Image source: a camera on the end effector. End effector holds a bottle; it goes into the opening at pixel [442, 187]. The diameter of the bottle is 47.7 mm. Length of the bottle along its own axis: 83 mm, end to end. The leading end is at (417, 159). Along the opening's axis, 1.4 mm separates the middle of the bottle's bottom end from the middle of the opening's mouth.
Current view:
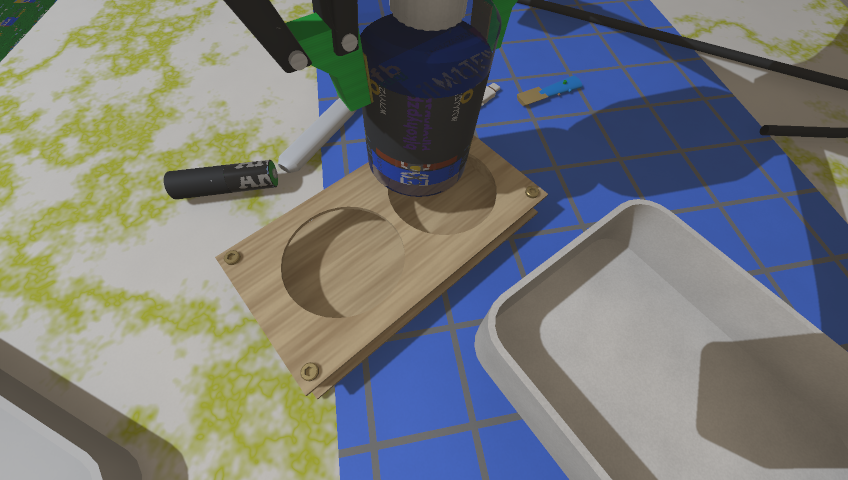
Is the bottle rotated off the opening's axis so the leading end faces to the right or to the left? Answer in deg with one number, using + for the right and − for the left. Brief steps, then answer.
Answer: Leading end at (417, 159)
50 mm back along its center line: (423, 68)
If it were straight, that would be at (417, 66)
The difference has a component of 6.5 px to the right
At about 2.73 px/mm, that's 6.5 / 2.73 = 2.4 mm
Its back end leans asin(2.4 / 50) = 3° that way, so its leading end points to the left
Answer: -3
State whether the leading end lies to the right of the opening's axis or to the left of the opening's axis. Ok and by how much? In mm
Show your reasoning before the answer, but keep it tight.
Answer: Leading end at (417, 159), opening at (442, 187)
Gap along the axis ≈ 1.4 mm
Pushed straight in, it lands at (417, 161)
Its miss has a component of 26.3 px to the left
Scale that way ≈ 2.06 px/mm
Offset = 26.3 / 2.06 = 12.8 mm
Answer: 12.8 mm left
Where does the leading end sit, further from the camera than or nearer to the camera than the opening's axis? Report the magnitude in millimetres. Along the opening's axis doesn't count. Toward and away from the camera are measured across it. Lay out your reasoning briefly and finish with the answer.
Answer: Leading end at (417, 159), opening at (442, 187)
Gap along the axis ≈ 1.4 mm
Pushed straight in, it lands at (417, 161)
Its miss has a component of 25.4 px further from the camera
Scale that way ≈ 1.62 px/mm
Offset = 25.4 / 1.62 = 15.7 mm
Answer: 15.7 mm further
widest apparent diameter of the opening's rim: 109 px
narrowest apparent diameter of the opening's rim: 88 px
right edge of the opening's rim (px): (496, 190)
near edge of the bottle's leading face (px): (414, 195)
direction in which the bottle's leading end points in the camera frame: [-0.06, 0.46, 0.88]
